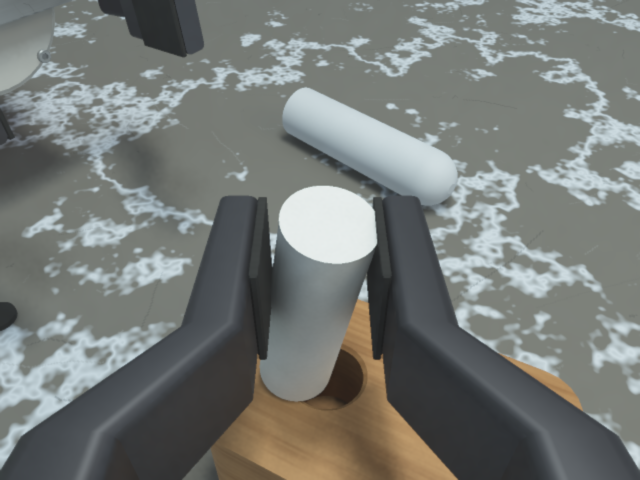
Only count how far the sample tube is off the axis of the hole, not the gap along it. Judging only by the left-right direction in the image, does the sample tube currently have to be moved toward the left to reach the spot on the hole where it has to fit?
No
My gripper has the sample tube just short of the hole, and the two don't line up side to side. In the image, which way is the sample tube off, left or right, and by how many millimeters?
Left, 8.0 mm
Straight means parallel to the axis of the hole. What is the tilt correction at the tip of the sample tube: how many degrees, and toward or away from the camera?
8° toward the camera
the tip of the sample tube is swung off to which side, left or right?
left
